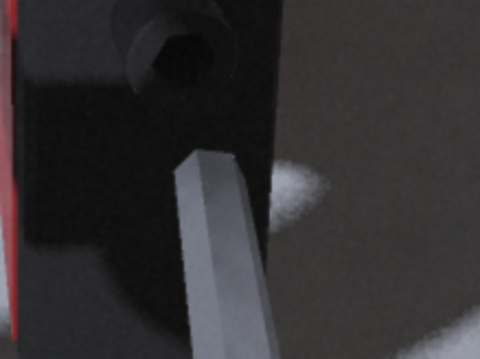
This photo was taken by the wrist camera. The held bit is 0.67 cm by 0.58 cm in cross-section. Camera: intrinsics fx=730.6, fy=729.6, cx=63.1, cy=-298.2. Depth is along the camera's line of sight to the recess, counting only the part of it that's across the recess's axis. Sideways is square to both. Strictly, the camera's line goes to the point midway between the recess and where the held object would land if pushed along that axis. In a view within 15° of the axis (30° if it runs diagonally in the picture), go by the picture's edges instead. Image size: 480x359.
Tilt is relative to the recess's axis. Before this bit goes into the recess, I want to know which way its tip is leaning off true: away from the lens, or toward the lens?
Toward the lens
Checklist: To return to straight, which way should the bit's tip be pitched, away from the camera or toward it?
The tip should be pitched 2° away from the camera.
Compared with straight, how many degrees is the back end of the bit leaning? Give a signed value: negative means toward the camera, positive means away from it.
+2°
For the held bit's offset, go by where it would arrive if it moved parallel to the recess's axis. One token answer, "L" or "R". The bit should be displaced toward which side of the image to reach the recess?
R
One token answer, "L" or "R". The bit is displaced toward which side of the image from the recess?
L
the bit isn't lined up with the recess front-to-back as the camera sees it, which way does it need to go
forward, toward the camera
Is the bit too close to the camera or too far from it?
Too far
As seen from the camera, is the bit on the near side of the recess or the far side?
far
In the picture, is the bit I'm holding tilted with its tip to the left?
No
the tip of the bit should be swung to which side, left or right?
left
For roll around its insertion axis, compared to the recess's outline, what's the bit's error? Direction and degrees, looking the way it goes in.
Clockwise 5°
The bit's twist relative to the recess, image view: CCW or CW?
CW
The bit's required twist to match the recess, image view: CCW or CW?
CCW
